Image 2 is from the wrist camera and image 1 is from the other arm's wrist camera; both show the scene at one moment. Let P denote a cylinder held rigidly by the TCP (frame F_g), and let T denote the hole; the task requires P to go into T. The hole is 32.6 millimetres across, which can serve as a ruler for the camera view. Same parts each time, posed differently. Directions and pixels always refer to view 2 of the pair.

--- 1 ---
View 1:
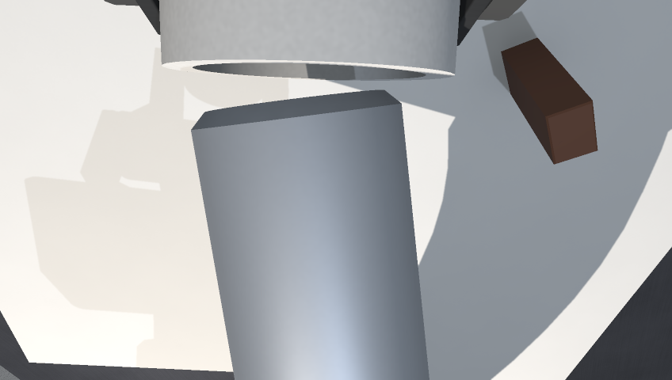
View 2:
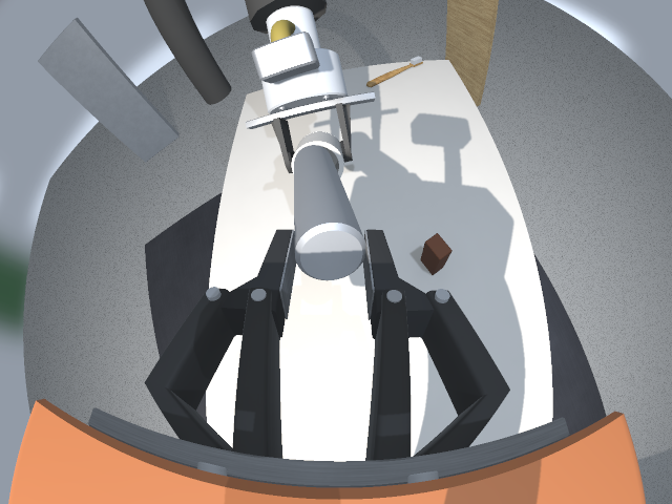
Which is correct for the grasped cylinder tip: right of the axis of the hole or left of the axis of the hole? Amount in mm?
Left, 4 mm
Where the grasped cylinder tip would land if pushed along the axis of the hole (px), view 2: (313, 160)

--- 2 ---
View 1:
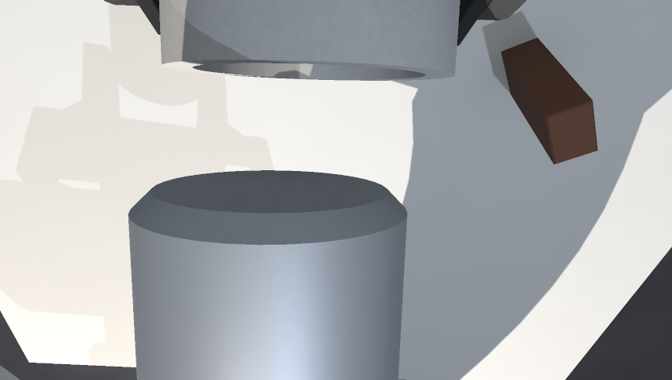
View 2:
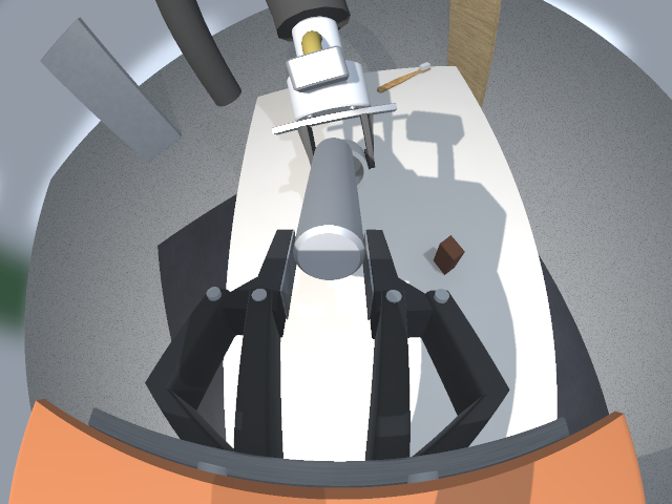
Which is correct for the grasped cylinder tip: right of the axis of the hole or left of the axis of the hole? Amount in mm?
Left, 8 mm
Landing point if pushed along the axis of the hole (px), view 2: (333, 149)

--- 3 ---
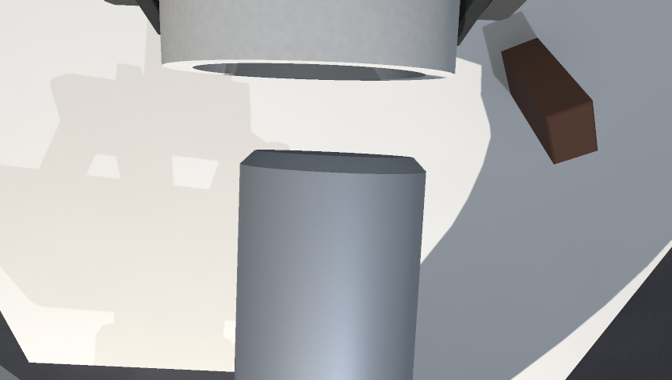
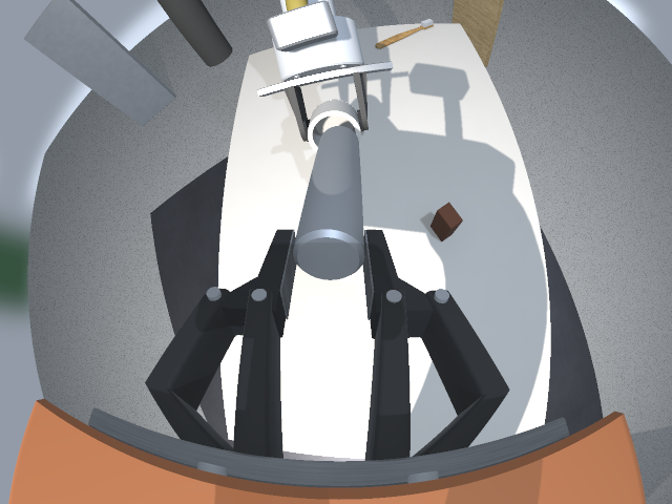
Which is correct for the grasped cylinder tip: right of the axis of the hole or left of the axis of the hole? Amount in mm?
Right, 4 mm
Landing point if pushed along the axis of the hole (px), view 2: (339, 136)

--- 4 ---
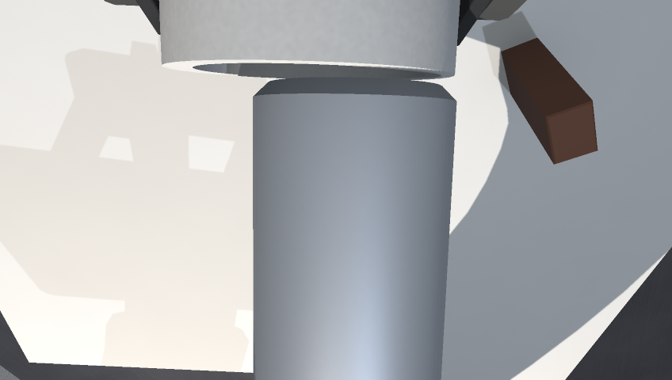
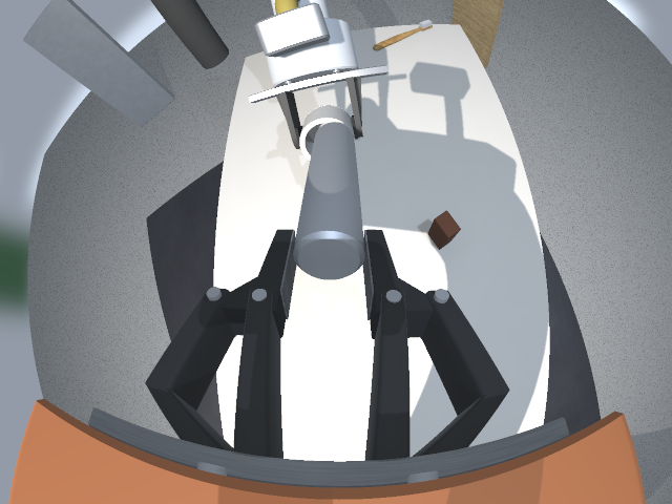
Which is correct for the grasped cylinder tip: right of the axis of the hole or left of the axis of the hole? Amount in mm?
Right, 5 mm
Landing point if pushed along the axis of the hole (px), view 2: (334, 138)
